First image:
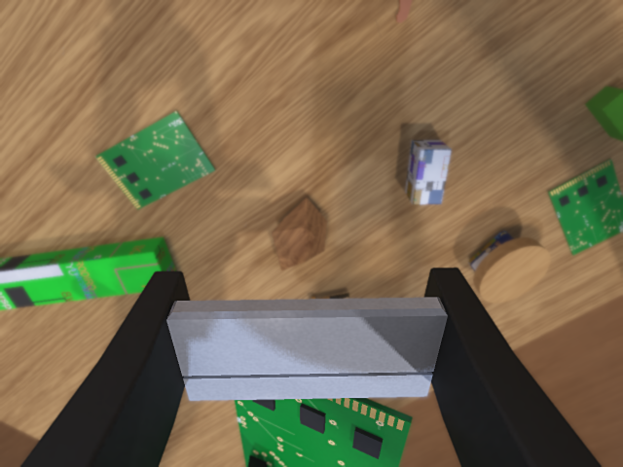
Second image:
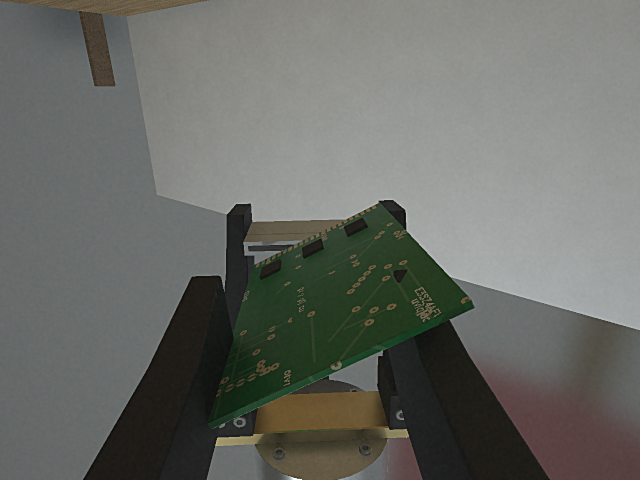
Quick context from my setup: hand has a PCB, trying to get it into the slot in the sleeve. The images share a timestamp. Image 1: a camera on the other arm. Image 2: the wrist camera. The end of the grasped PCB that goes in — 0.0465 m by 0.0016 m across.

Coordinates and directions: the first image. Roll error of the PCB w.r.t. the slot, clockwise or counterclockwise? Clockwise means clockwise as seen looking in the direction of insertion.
counterclockwise
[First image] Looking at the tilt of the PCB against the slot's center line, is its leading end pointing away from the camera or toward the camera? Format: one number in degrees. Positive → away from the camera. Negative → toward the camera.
-2
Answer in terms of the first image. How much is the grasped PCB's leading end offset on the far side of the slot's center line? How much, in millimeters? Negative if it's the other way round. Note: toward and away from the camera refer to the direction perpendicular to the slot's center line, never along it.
5
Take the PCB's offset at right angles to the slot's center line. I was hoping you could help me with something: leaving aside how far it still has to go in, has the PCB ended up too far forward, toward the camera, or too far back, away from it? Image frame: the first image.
back
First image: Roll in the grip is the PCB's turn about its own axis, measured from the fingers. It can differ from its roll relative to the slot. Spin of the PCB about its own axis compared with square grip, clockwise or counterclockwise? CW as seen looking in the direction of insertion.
counterclockwise
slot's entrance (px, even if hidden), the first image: (308, 388)
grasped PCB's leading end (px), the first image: (310, 377)
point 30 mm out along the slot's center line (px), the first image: (309, 462)
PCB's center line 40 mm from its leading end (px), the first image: (309, 464)
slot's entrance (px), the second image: (317, 246)
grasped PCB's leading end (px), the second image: (316, 236)
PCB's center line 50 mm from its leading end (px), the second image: (327, 308)
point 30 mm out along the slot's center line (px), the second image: (321, 286)
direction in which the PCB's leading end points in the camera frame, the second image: [-0.05, -0.31, 0.95]
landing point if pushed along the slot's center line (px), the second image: (316, 233)
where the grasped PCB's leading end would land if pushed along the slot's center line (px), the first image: (310, 370)
